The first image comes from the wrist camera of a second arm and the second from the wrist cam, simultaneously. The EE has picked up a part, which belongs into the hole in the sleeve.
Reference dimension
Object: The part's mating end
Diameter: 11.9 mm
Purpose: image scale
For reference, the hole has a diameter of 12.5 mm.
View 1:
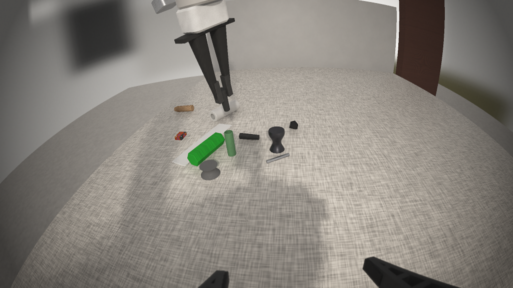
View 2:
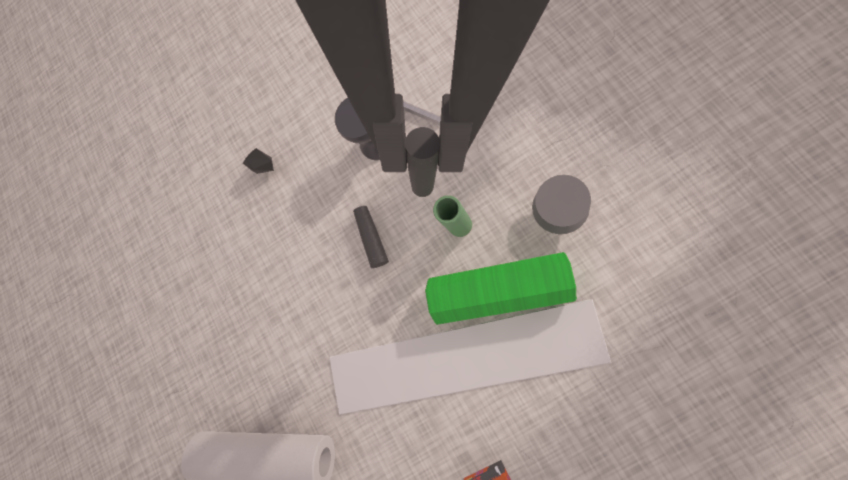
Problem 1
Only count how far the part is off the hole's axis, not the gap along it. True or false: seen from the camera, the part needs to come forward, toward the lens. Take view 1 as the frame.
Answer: True
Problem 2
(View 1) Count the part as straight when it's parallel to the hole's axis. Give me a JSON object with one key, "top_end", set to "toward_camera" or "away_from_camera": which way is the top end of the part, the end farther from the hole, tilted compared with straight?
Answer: {"top_end": "toward_camera"}
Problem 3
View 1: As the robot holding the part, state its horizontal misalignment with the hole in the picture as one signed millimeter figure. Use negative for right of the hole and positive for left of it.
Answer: -3.8 mm
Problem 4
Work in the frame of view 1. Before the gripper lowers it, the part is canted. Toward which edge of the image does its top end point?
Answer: Left
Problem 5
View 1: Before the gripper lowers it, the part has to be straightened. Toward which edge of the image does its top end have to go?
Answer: Right
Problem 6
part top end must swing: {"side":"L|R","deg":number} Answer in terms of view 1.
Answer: {"side":"R","deg":6}
